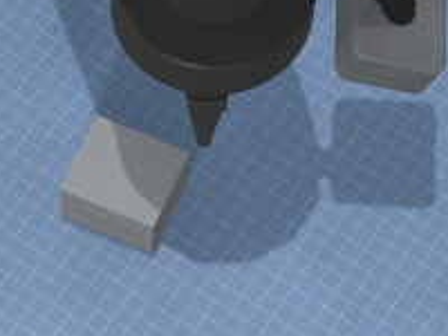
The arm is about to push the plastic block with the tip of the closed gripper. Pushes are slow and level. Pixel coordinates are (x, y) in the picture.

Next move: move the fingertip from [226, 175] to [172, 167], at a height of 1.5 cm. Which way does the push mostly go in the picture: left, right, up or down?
left

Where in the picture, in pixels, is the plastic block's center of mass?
[124, 185]

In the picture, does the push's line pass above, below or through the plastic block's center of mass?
Above it

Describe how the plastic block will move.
It slides, and turns counterclockwise by about 10° (seen from above).
